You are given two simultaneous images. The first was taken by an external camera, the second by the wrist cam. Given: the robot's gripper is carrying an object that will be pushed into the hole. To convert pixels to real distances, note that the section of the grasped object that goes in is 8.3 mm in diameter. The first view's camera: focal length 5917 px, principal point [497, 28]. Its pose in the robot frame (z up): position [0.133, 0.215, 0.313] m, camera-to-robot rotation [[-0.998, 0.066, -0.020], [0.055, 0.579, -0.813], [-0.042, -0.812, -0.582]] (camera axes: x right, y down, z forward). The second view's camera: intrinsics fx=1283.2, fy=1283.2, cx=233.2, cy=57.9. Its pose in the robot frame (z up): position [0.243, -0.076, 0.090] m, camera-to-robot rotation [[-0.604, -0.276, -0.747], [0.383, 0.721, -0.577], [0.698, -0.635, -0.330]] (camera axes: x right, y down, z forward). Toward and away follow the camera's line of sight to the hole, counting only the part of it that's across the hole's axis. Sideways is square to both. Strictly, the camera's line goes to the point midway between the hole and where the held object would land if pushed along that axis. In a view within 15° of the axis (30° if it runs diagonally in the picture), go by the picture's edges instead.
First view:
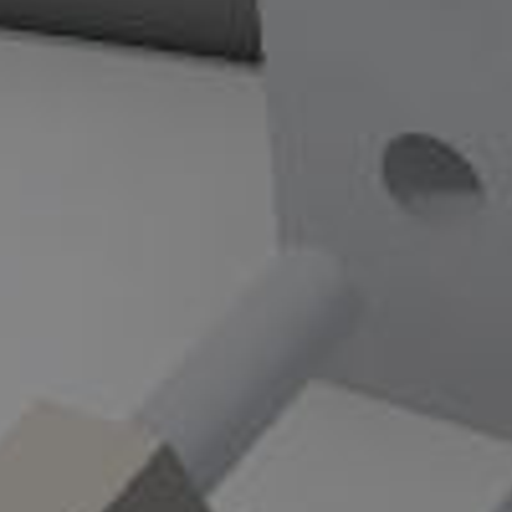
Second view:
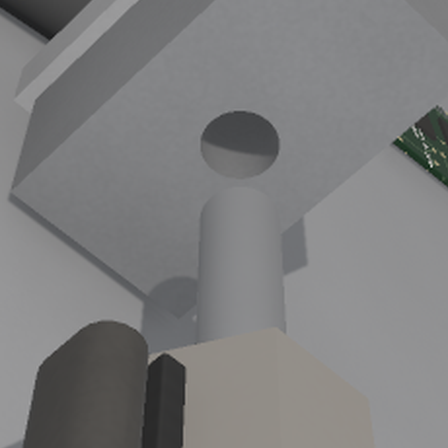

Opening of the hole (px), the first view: [432, 182]
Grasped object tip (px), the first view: [322, 286]
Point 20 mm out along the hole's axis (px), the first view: [302, 326]
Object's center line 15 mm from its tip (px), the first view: [221, 398]
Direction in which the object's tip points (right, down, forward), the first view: [0.48, -0.53, 0.70]
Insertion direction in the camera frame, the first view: [0.48, -0.53, 0.70]
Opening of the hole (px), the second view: [239, 145]
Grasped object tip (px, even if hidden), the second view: [239, 216]
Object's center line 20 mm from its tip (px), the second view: [241, 344]
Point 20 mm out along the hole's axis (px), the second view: [241, 249]
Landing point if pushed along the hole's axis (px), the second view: [238, 138]
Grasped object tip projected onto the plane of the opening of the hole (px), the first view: [423, 174]
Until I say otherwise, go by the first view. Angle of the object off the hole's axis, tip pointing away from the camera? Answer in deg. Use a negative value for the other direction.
0
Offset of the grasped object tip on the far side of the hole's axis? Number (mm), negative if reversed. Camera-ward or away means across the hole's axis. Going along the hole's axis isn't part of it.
-0.1
